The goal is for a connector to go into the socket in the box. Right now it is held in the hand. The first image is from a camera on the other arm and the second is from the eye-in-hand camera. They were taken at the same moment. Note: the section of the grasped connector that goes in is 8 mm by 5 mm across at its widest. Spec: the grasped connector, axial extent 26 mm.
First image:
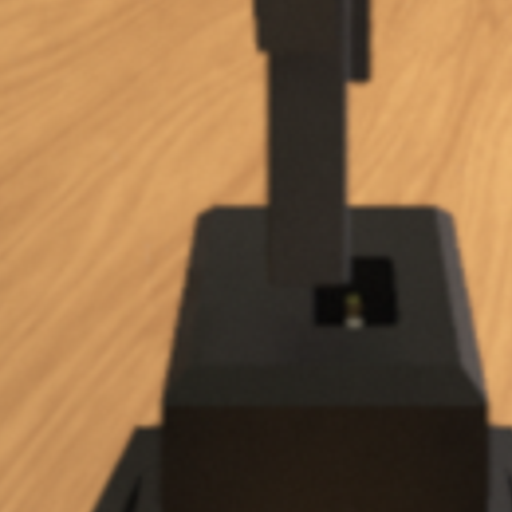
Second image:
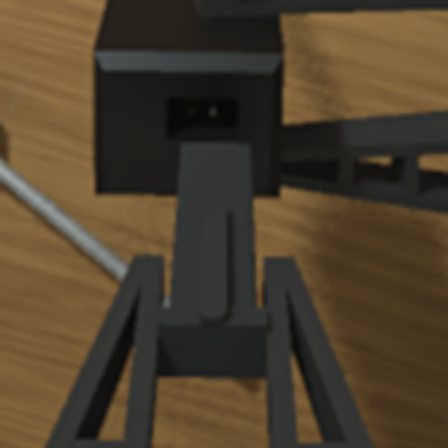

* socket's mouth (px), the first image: x=354, y=290
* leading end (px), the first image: x=307, y=253
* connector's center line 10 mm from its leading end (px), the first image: x=307, y=102
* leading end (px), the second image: x=215, y=161
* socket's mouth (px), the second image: x=201, y=119
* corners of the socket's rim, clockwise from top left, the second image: x=165, y=97, x=238, y=98, x=237, y=140, x=165, y=139
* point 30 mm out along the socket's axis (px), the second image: x=192, y=332
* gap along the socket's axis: 3.4 mm
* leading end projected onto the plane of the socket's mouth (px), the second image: x=216, y=142
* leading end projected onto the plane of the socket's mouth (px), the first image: x=307, y=304
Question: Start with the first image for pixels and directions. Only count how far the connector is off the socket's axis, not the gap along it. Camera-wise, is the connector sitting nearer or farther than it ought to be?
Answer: nearer
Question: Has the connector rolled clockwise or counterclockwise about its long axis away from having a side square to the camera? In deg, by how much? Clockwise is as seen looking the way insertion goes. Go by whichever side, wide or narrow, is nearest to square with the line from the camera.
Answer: 1° clockwise
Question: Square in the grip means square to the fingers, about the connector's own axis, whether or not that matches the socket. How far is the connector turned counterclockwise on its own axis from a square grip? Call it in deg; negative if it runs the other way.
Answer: 0
